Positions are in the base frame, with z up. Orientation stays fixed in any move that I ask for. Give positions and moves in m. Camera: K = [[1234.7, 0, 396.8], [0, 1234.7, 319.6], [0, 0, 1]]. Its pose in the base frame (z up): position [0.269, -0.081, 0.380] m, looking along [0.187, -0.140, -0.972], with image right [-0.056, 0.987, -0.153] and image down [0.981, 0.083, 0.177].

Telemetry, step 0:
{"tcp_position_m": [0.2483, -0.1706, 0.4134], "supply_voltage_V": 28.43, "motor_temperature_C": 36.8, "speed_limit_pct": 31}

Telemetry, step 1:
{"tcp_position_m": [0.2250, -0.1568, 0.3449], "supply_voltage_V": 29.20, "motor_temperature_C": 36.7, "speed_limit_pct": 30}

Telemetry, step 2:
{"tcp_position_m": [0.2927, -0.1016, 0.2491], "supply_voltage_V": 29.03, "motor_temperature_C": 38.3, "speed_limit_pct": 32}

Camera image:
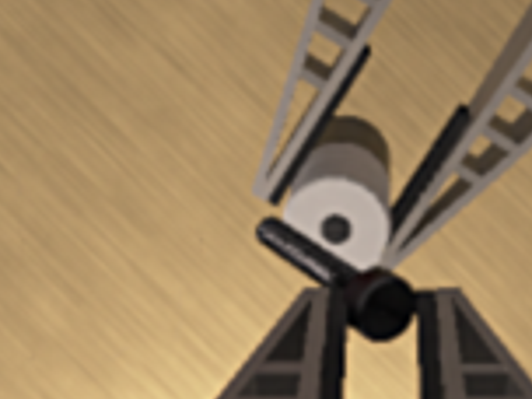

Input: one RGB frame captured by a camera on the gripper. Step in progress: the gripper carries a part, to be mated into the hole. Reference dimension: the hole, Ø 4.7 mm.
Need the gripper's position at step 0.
[0.2483, -0.1706, 0.4134]
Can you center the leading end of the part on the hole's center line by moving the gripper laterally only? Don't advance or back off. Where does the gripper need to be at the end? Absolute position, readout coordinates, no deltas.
[0.2998, -0.0944, 0.2464]
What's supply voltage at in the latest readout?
29.03 V
